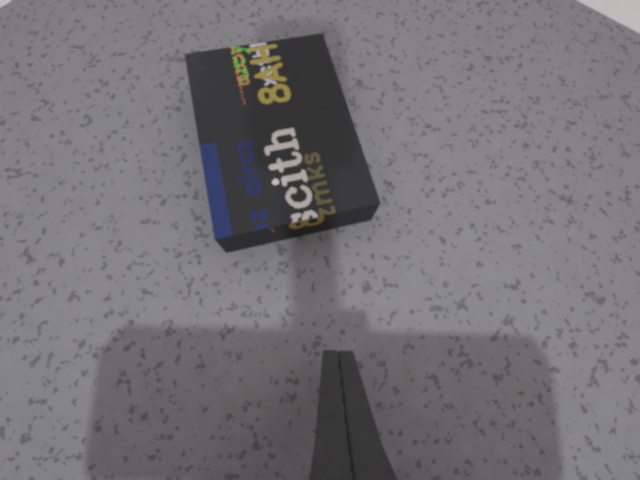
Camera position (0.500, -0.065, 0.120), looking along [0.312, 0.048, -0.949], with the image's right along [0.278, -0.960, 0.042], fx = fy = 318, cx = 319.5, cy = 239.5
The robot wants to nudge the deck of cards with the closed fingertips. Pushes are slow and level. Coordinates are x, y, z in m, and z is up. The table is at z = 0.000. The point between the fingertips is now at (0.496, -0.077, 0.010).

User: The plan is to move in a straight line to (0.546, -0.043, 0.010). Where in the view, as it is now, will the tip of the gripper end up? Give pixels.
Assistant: (284, 202)

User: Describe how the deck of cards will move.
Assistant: It slides along with almost no turn.
